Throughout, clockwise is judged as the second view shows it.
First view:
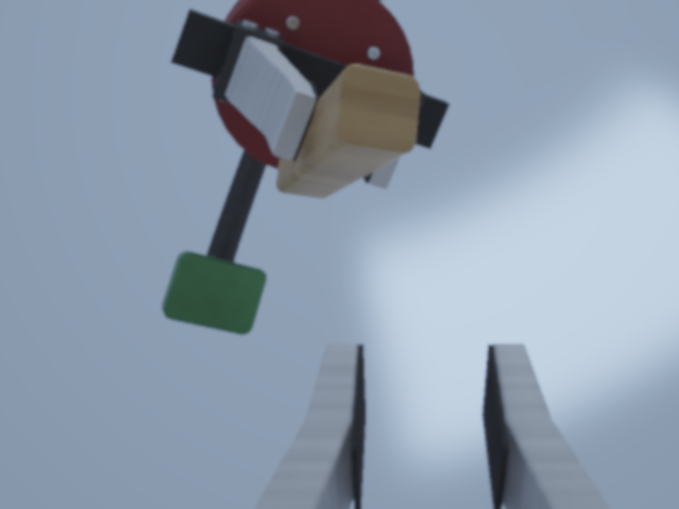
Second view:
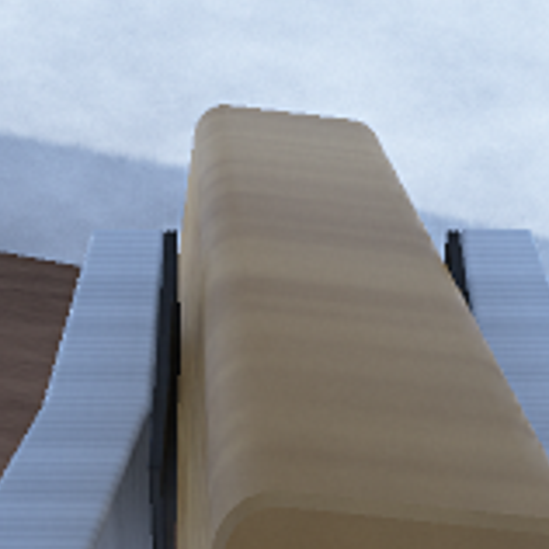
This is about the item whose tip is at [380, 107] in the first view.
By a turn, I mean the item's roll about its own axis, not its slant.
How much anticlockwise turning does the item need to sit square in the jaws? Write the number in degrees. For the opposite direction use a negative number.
7
